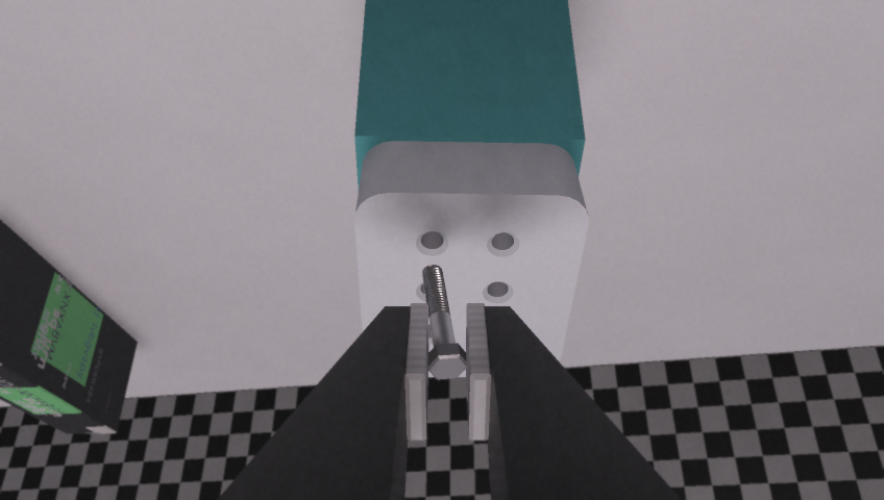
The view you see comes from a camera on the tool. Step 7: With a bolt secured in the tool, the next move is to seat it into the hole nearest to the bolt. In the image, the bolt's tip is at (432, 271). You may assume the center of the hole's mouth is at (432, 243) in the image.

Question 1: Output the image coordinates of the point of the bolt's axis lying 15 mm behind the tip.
(445, 354)

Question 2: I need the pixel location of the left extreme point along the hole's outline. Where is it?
(420, 243)

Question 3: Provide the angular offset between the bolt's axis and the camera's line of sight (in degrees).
45 deg

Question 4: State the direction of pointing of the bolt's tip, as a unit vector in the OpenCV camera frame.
[-0.13, -0.68, 0.72]

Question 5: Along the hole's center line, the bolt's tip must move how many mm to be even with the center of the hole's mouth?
5.0 mm

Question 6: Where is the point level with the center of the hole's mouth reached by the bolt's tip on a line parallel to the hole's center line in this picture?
(432, 248)

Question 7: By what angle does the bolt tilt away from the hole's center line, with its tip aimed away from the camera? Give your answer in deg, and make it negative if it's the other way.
-2

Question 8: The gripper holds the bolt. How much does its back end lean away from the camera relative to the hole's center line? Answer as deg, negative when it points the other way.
2

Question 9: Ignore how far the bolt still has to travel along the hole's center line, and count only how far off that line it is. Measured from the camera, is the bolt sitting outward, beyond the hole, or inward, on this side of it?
Outward

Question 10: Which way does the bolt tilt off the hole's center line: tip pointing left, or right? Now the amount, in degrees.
left, 7 deg
